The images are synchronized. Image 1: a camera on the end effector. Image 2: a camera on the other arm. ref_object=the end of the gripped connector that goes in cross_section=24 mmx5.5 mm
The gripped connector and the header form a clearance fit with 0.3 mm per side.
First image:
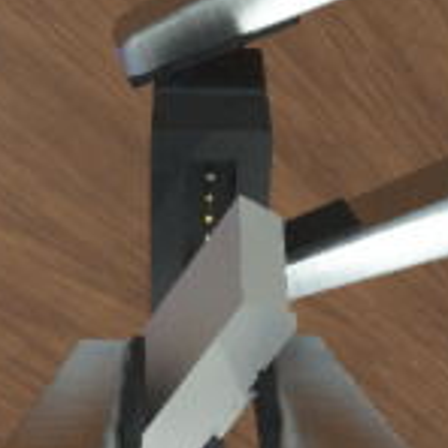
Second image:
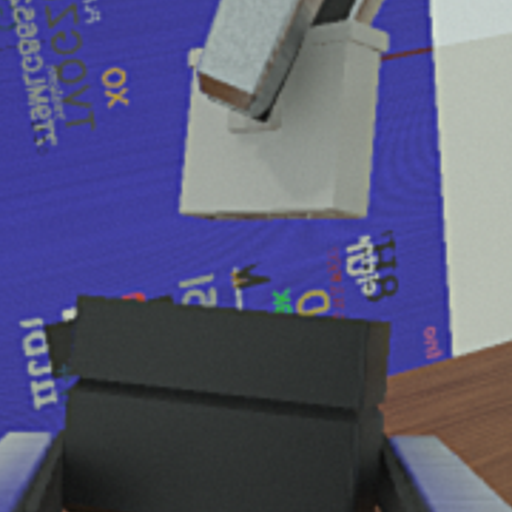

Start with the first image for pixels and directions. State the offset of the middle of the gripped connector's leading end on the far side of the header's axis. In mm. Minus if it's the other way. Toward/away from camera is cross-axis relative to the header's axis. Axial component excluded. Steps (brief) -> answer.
The first image: leading end at [205, 279], header at [208, 245]
The second image: leading end at [267, 216], header at [235, 307]
Let g be the gap along the axis, d the offset away from the first image's camera, and s the offset to the right in the first image
s ≈ -0.4 mm
In the first image it looks 3.9 mm out along the axis: 0.58 g + 0.81 d = 3.9
In the second image it looks 10.5 mm out along the axis: 1.0 g = 10.5
Solving: g = 10.5 mm, d = -2.7 mm
Final answer: -2.7

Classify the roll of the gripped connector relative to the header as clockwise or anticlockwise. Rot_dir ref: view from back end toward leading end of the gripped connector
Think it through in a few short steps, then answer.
Across its leading end, its midline runs from [184, 269] to [226, 289]
Matched to the header, that would run from [181, 278] to [229, 279]
So it's rolled about 29° clockwise
Final answer: Clockwise

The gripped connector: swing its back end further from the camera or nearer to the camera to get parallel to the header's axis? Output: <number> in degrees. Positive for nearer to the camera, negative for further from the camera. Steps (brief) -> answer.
If it were straight, the gripped connector would be seen about 37° from end-on
It's seen about 37° from end-on
Its back end leans 37 - 37 = 0°
Final answer: 0

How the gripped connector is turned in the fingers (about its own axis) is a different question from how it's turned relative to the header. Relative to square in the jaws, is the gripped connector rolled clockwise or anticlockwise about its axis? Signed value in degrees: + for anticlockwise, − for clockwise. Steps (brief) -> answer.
Across its leading end, its midline runs from [184, 269] to [226, 289]
Square in the fingers, that would run from [181, 279] to [229, 279]
So it's rolled about 31° clockwise
Final answer: -31
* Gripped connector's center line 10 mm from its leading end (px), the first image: [204, 336]
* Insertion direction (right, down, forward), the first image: [-0.01, -0.47, 0.89]
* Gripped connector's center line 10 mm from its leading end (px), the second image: [275, 128]
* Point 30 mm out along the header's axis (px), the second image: [258, 43]
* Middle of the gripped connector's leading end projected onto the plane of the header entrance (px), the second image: [259, 310]
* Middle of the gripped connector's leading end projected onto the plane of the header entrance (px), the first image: [204, 227]
